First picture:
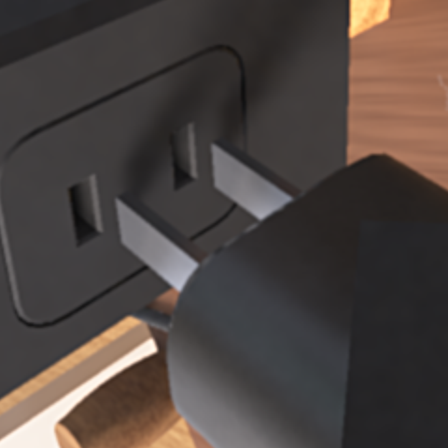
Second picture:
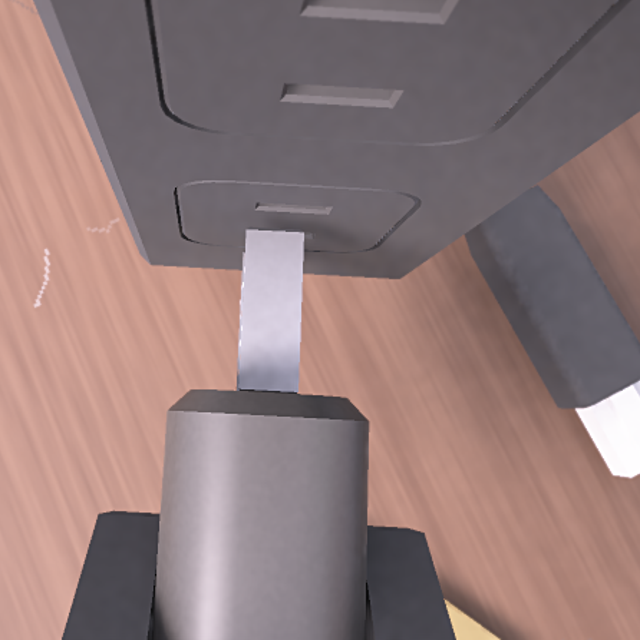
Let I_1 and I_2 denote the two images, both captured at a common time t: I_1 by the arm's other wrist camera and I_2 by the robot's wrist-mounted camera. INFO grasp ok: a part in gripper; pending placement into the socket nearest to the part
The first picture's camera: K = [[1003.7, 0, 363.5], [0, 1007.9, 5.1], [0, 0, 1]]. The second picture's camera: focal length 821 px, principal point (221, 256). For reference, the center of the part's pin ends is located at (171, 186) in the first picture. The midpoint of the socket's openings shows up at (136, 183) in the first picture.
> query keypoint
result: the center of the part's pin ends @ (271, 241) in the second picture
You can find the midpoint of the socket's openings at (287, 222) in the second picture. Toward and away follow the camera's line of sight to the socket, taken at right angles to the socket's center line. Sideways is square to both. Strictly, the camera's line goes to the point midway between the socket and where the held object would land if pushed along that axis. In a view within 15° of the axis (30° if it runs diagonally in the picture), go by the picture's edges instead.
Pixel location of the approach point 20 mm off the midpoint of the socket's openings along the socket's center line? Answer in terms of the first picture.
(259, 279)
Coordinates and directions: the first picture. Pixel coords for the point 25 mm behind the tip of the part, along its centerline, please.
(332, 308)
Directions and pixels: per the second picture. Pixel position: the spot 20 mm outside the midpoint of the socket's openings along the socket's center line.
(280, 399)
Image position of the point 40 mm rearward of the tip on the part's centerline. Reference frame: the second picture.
(255, 601)
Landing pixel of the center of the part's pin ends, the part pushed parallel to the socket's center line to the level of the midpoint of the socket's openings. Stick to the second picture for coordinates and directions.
(272, 228)
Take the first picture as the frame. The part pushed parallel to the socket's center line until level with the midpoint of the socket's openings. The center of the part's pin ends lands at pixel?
(162, 180)
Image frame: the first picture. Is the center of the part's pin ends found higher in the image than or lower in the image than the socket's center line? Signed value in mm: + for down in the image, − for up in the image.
-2
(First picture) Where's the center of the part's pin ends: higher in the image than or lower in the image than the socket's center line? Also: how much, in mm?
higher, 2 mm
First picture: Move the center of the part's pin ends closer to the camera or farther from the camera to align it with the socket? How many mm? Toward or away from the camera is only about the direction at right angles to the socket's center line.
closer, 3 mm
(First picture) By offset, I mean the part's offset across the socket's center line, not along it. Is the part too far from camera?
Yes
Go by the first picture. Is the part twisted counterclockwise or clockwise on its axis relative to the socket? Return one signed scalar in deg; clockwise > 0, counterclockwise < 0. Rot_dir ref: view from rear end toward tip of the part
-1
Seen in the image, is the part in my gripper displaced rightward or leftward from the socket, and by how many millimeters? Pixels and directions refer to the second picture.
Leftward, 2 mm
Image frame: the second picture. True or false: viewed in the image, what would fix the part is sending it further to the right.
True
